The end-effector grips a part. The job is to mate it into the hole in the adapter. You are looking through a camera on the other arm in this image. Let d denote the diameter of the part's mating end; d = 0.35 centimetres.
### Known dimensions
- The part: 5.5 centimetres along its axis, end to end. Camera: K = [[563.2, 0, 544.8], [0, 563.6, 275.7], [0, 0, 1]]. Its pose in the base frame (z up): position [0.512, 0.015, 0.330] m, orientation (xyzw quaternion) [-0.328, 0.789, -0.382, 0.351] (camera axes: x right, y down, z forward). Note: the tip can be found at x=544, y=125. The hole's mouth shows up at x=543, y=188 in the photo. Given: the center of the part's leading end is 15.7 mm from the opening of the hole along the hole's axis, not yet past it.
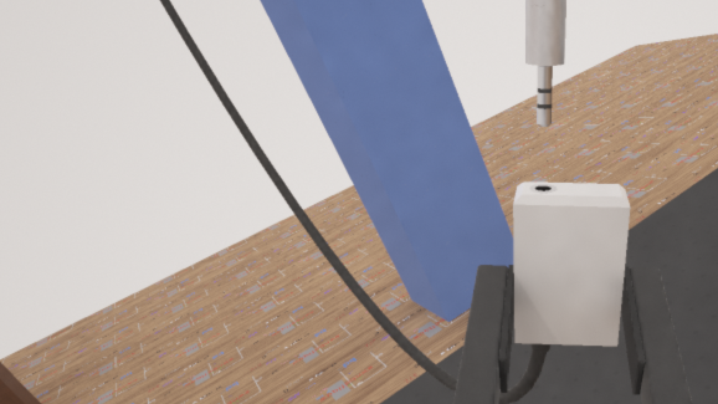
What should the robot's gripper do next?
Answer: It's lined up and straight, so slide it straight in.

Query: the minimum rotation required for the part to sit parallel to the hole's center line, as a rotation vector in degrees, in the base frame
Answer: [0, 0, 0]

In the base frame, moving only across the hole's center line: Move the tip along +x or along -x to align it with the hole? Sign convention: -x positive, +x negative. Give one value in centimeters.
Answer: 0.00

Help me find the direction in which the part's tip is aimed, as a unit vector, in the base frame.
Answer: [0.17, 0.27, -0.95]

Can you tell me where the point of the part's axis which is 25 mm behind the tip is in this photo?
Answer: x=545, y=9

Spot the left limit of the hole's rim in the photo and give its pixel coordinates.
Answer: x=534, y=188

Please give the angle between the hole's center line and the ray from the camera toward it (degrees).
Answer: 71°

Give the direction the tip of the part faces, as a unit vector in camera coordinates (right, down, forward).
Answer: [-0.02, 0.88, 0.47]

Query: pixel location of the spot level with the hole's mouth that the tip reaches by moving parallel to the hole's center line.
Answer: x=543, y=188

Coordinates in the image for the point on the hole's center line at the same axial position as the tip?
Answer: x=544, y=125

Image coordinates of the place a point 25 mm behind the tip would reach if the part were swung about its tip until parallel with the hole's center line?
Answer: x=545, y=9
